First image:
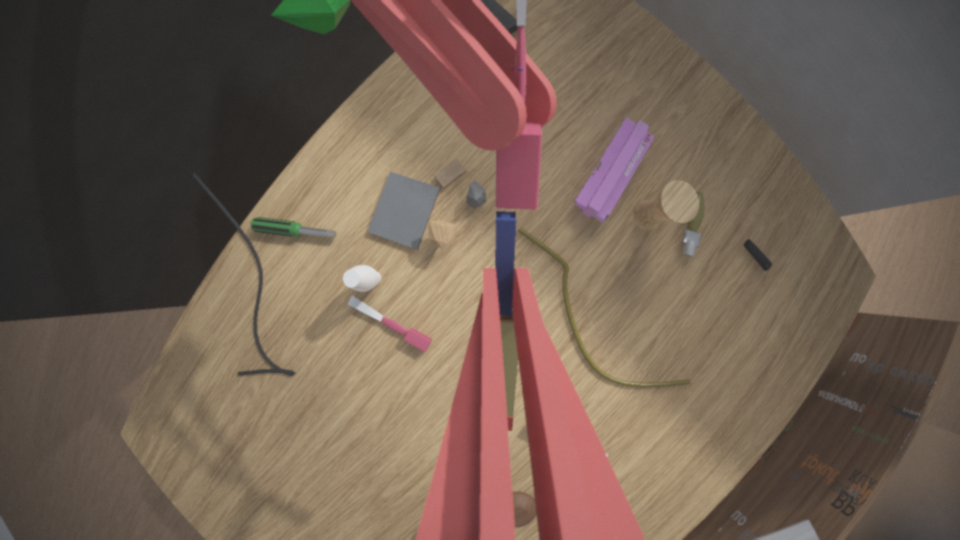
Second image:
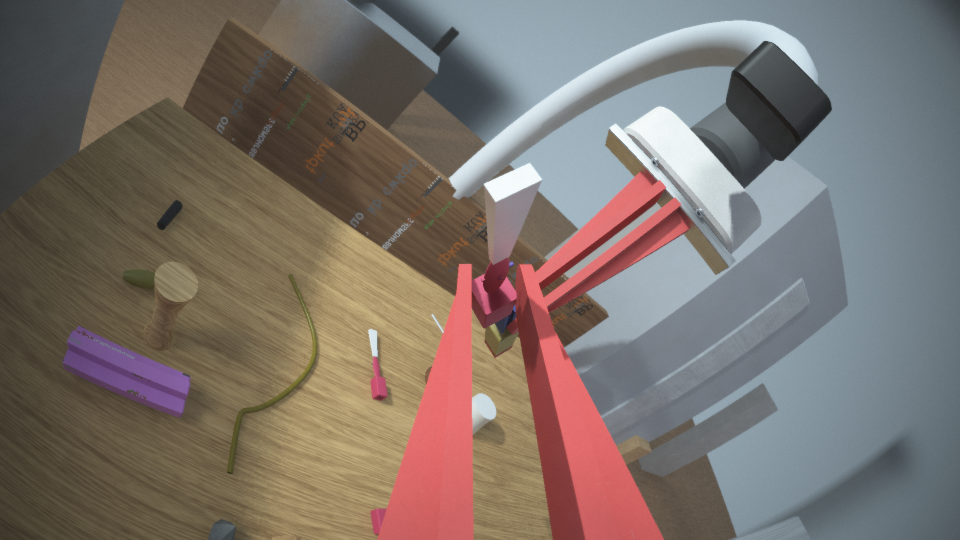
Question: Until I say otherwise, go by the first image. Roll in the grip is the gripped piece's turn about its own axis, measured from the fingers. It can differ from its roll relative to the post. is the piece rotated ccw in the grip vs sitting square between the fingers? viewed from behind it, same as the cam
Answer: yes
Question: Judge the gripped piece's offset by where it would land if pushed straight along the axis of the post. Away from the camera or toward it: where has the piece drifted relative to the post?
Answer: Away from it
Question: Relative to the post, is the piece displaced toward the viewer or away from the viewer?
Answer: Away from the viewer
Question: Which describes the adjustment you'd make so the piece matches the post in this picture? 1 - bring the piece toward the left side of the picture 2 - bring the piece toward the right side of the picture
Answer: 1
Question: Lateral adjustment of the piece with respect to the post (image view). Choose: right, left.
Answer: Left
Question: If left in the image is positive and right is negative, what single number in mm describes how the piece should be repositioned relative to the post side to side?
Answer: +3 mm
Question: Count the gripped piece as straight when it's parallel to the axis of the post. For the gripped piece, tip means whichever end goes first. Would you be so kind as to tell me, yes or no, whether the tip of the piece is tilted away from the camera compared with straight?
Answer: Yes
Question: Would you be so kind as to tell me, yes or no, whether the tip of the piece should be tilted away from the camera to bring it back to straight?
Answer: No
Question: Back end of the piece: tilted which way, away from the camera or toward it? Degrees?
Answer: Toward the camera, 2°
